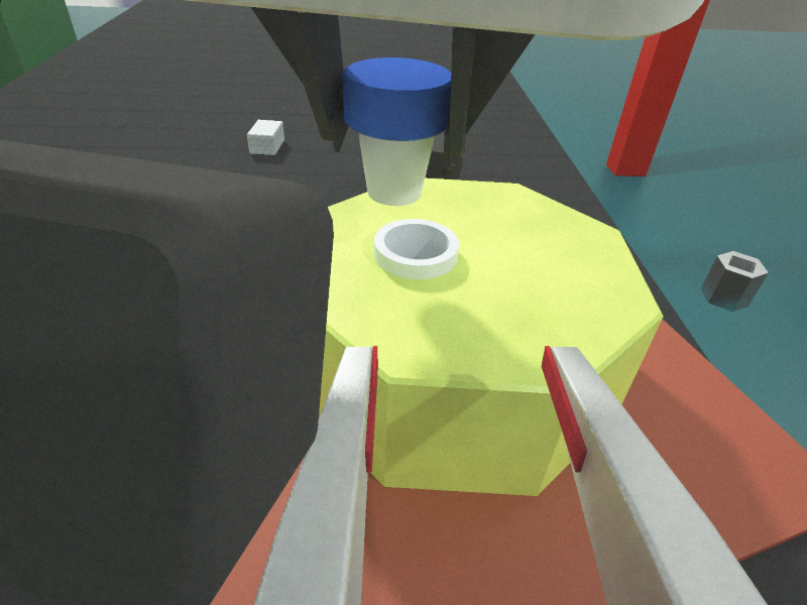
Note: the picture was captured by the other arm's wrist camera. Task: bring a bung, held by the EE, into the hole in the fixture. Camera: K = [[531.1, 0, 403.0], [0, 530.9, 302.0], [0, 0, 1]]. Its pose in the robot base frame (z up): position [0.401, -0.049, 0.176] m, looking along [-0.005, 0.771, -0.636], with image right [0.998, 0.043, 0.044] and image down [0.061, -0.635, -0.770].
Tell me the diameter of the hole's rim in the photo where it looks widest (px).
65
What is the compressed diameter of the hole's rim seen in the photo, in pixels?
36
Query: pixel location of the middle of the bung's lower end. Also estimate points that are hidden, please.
[394, 192]
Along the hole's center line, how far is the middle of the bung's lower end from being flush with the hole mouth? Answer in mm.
23 mm
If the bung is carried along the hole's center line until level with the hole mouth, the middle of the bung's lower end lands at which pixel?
[392, 243]
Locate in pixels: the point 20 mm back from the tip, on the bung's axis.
[396, 142]
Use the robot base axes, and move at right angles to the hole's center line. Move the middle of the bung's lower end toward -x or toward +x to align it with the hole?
+x
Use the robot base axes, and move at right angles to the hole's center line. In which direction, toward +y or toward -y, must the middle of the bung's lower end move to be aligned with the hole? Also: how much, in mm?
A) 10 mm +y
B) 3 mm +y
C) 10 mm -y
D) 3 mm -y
B
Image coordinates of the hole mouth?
[416, 240]
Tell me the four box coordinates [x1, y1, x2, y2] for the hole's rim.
[384, 223, 449, 259]
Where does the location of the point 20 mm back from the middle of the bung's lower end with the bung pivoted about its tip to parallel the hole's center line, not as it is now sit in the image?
[396, 142]
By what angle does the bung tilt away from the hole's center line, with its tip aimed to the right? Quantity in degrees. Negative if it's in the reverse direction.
0
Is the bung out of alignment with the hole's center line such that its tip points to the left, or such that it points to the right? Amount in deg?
0°
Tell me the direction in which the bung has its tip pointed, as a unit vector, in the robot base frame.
[0.00, 0.00, -1.00]
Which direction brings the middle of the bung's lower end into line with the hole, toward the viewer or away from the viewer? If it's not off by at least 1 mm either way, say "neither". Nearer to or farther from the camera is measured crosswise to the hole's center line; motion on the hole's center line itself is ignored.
away
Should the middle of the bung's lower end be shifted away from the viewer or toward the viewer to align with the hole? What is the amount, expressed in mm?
3 mm away
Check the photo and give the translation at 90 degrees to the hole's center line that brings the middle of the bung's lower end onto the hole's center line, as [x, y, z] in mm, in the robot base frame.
[9.9, 3.4, 0.0]
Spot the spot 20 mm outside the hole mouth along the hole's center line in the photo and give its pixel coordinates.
[419, 197]
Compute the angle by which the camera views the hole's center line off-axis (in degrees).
57
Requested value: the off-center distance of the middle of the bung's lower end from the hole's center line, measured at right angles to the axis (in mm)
10
